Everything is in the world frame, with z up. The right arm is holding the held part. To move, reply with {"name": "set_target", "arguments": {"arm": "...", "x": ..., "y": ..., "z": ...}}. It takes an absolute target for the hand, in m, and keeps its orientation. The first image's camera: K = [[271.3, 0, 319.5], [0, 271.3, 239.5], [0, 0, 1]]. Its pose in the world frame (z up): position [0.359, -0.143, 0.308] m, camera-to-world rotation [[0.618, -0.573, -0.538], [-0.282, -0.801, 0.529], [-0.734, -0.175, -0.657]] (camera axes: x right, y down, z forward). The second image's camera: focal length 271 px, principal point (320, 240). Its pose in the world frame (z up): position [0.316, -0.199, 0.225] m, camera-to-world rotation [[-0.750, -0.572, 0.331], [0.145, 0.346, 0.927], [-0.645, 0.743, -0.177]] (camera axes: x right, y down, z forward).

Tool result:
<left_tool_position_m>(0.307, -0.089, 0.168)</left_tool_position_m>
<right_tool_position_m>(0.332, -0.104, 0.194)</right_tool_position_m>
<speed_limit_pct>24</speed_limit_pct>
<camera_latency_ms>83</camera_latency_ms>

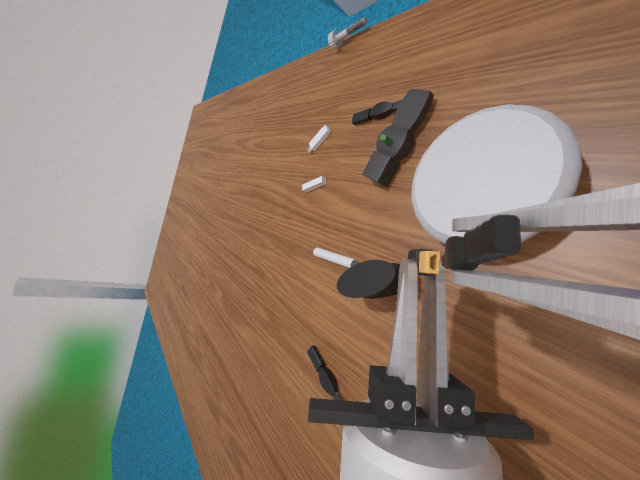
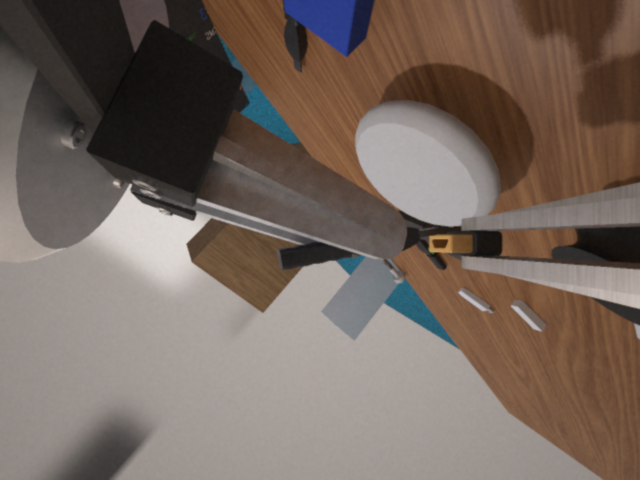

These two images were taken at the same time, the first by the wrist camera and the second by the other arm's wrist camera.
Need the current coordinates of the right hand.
(0.332, -0.104, 0.194)
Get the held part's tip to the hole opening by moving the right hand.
{"name": "set_target", "arguments": {"arm": "right", "x": 0.328, "y": -0.103, "z": 0.197}}
